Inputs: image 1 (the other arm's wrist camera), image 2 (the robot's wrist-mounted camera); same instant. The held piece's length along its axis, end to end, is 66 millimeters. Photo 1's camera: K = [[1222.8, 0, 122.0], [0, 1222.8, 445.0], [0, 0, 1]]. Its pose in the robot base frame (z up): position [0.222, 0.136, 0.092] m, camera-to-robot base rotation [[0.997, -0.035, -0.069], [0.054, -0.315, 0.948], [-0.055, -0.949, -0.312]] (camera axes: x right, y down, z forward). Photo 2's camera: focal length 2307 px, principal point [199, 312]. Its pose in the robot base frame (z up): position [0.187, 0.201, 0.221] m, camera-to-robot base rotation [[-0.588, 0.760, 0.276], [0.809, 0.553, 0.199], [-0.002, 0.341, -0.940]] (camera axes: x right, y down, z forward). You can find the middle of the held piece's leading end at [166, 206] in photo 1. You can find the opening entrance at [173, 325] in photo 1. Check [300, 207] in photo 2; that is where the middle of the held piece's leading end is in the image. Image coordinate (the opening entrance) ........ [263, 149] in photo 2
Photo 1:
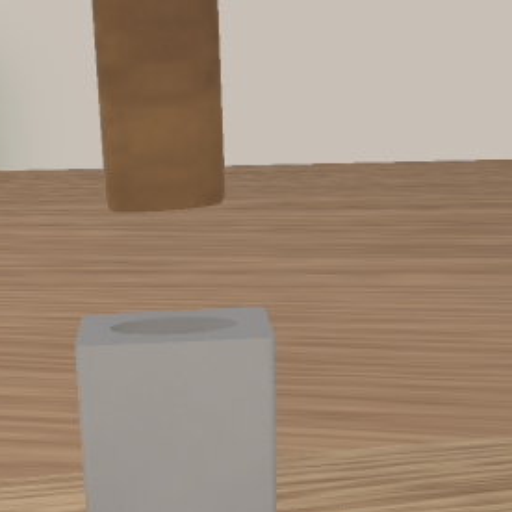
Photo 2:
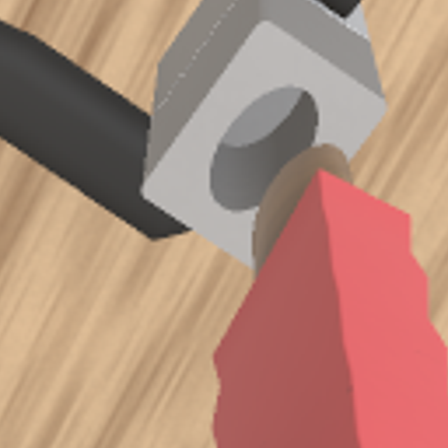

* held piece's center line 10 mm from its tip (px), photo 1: [158, 71]
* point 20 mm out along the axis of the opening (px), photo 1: [162, 55]
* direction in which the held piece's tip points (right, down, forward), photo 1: [0.07, 0.94, 0.33]
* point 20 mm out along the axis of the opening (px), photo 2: [267, 240]
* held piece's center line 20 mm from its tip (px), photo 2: [313, 307]
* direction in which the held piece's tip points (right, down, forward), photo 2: [0.01, -0.32, 0.95]
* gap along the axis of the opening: 8.8 mm
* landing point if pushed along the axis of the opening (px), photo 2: [297, 168]
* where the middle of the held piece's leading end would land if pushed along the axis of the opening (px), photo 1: [170, 317]
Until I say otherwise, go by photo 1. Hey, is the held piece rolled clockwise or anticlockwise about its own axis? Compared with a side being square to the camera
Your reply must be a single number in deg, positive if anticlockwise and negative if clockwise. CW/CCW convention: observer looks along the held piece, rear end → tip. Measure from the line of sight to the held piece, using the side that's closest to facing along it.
6.6
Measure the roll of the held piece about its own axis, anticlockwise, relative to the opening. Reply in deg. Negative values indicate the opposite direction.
6.8
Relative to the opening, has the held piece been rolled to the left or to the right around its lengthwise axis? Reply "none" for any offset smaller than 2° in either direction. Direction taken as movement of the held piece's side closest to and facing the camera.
right
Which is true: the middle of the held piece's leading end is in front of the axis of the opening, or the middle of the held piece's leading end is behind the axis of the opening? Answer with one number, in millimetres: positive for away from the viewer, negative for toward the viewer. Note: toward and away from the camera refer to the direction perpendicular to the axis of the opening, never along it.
2.6
